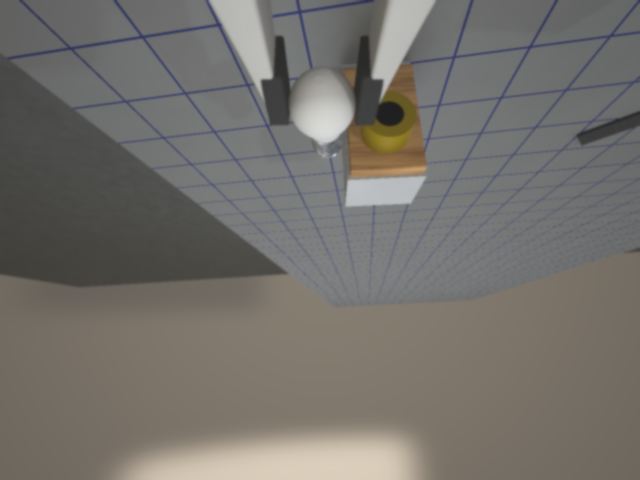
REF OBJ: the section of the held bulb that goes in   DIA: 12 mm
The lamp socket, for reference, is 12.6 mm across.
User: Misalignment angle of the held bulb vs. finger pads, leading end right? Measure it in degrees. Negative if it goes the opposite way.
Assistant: +5
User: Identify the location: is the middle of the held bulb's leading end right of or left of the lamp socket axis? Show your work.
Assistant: Leading end at (327, 145), lamp socket at (389, 113)
Gap along the axis ≈ 0.5 mm
Pushed straight in, it lands at (327, 146)
Its miss has a component of 57.5 px left
Scale that way ≈ 2.39 px/mm
Offset = 57.5 / 2.39 = 24.1 mm
Final answer: Left
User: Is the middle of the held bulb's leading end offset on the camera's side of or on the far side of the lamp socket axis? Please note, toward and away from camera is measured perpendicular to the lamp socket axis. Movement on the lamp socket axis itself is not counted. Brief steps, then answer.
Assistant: Leading end at (327, 145), lamp socket at (389, 113)
Gap along the axis ≈ 0.5 mm
Pushed straight in, it lands at (327, 146)
Its miss has a component of 38.5 px towards the camera
Scale that way ≈ 2.07 px/mm
Offset = 38.5 / 2.07 = 18.6 mm
Final answer: Camera's side
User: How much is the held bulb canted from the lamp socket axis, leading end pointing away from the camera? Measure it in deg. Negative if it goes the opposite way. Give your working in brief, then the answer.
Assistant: Leading end at (327, 145)
30 mm back along its center line: (321, 95)
If it were straight, that would be at (325, 93)
The difference has a component of 2.3 px towards the camera
At about 2.6 px/mm, that's 2.3 / 2.6 = 0.9 mm
Its tail end leans asin(0.9 / 30) = 2° that way, so its leading end points away from the camera
Final answer: +2
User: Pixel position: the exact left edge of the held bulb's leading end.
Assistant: (313, 144)
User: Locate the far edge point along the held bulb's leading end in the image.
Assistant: (329, 133)
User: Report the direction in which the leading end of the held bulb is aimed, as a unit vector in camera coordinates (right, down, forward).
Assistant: [0.09, 0.25, 0.96]
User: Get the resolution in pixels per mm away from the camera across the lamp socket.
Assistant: 2.0
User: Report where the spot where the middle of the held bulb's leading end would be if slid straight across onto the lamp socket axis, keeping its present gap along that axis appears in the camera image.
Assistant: (389, 112)
